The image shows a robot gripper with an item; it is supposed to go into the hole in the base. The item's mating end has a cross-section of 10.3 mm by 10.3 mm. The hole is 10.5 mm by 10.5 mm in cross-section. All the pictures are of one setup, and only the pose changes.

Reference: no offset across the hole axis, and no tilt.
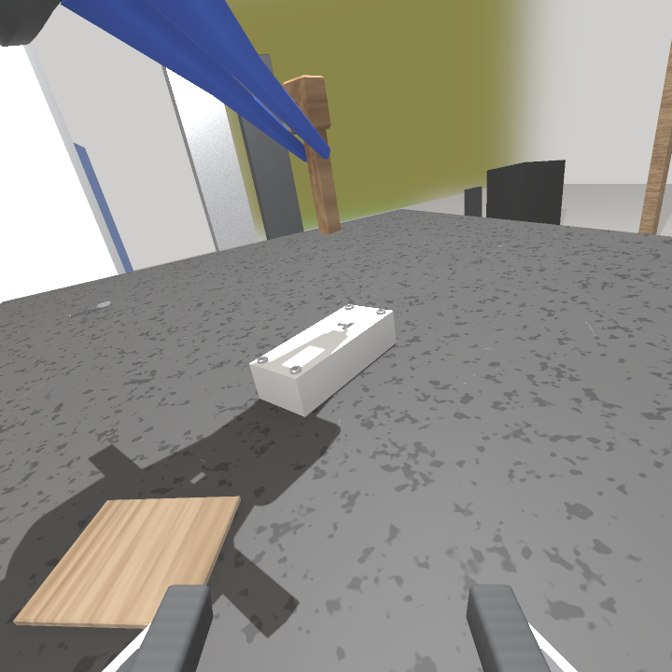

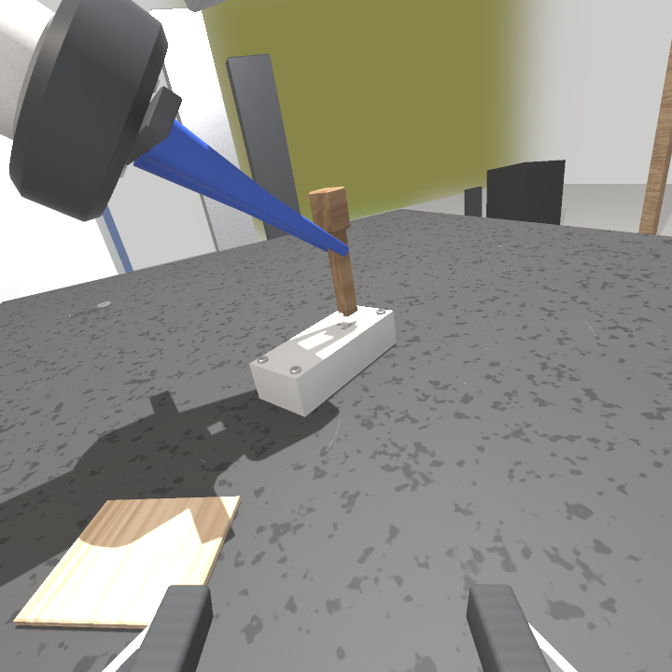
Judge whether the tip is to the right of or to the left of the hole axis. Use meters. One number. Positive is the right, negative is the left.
+0.003
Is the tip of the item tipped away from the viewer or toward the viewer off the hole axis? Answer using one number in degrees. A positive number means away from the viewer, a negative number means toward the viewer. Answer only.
0.0
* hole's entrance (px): (343, 325)
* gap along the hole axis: 0.007 m

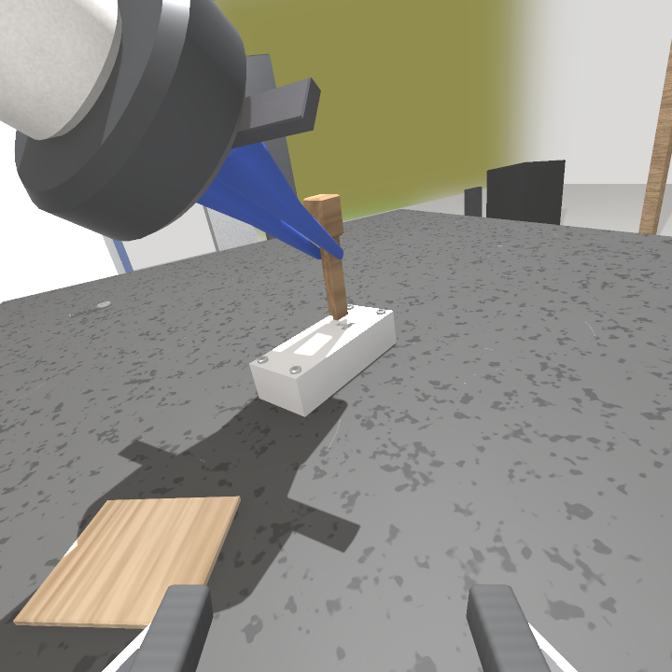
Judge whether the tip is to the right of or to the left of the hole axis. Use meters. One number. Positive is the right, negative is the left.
-0.003
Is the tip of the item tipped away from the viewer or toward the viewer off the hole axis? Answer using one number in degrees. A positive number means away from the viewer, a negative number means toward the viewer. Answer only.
+2.2
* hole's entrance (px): (343, 325)
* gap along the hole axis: 0.003 m

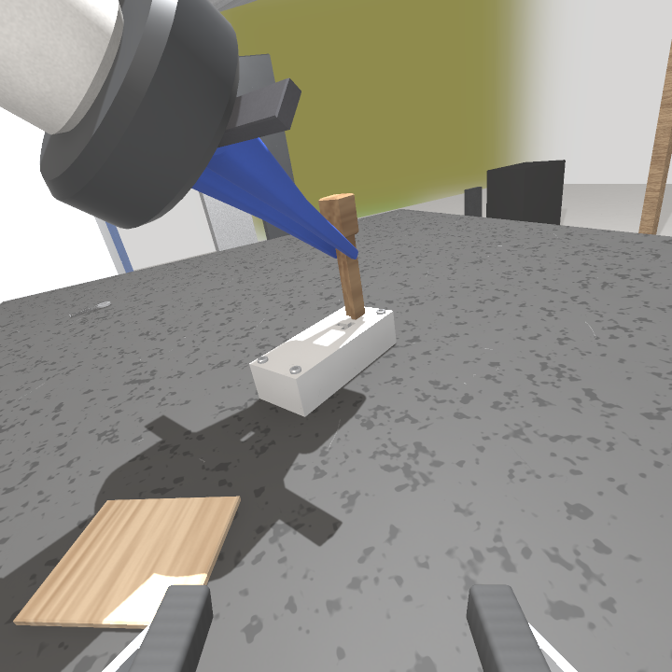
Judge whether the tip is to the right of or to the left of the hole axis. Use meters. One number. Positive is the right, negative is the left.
+0.007
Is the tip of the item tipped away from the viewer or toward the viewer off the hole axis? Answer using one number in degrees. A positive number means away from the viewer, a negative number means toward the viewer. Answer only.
0.0
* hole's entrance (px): (343, 325)
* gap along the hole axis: 0.002 m
